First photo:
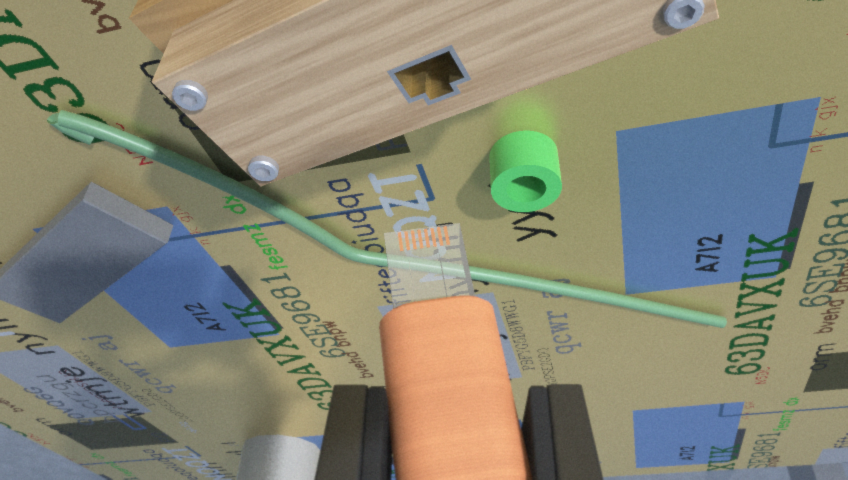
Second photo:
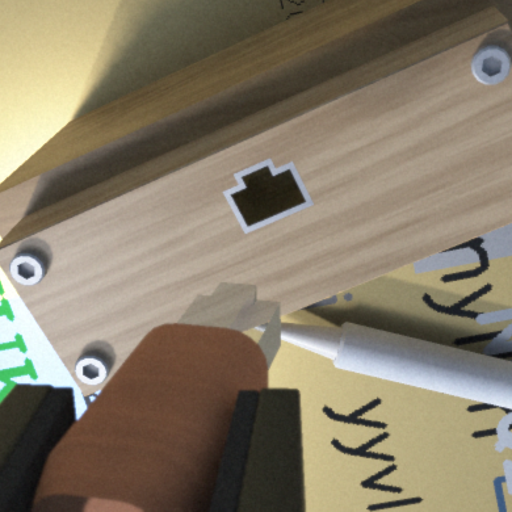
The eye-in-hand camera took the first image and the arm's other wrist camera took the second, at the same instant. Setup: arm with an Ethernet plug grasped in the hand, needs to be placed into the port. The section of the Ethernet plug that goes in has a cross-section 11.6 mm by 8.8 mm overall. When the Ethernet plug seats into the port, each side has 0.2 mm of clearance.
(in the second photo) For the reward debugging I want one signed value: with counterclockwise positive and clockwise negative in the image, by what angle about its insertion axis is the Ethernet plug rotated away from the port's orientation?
-25°
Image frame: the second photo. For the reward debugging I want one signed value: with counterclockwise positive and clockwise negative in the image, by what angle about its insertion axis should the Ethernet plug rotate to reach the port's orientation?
25°
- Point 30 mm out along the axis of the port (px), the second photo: (250, 268)
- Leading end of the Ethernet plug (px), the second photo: (240, 319)
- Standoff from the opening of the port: 42.2 mm
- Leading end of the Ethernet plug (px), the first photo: (422, 239)
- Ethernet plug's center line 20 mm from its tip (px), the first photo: (441, 354)
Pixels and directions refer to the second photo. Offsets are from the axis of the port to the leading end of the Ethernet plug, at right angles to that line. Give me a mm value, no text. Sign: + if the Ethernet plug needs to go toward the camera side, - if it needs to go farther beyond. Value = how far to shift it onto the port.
1.8
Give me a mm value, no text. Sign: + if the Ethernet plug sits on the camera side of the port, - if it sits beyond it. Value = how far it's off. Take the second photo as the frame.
-1.8
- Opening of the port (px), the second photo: (268, 198)
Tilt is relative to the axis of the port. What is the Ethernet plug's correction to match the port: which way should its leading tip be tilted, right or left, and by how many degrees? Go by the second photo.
Left, 9 degrees
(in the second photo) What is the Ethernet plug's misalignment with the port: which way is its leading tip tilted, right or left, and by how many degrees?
Right, 9 degrees
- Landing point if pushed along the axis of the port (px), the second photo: (268, 207)
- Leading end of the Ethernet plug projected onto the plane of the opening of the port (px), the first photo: (429, 67)
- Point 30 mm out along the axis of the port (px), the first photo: (425, 189)
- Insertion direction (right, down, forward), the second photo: [0.02, -0.35, 0.94]
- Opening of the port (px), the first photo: (429, 75)
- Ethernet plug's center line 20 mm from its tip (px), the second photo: (191, 397)
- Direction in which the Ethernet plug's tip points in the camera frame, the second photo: [0.18, -0.33, 0.93]
